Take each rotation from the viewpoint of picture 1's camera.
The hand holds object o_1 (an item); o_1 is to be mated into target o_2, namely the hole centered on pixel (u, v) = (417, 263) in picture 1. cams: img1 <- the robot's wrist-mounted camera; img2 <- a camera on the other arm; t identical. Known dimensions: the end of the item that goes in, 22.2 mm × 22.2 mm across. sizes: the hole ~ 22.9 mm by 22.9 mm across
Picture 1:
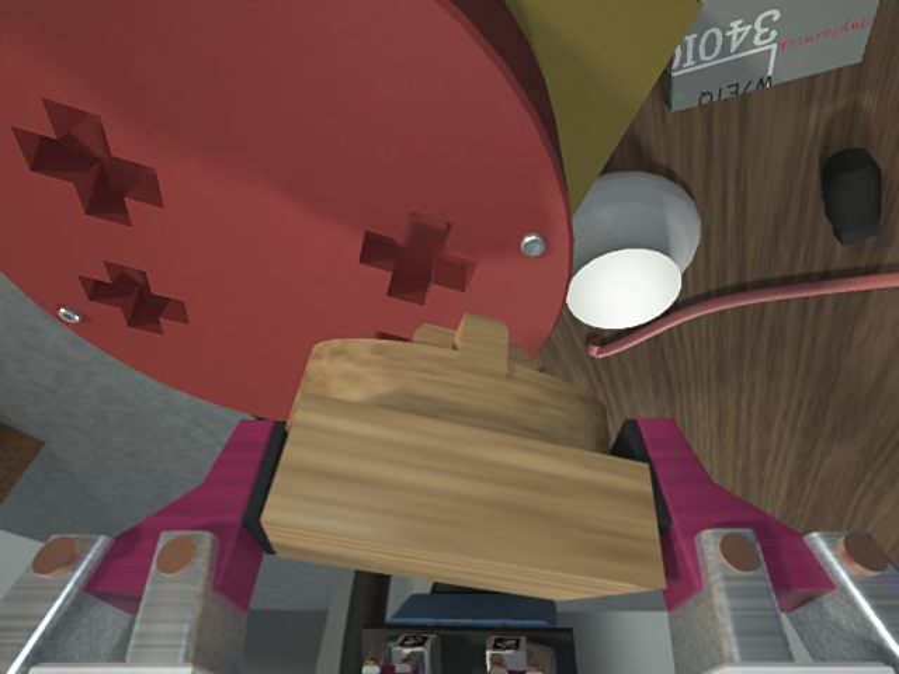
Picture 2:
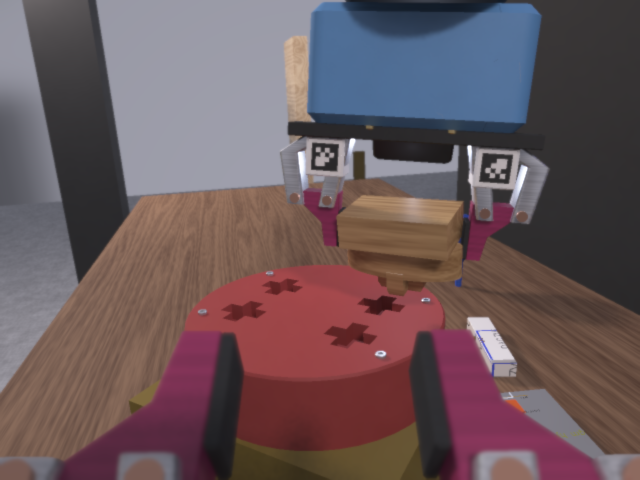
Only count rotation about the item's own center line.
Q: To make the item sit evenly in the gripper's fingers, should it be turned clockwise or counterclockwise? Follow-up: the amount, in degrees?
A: 15 deg counterclockwise
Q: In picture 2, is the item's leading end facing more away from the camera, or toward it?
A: away
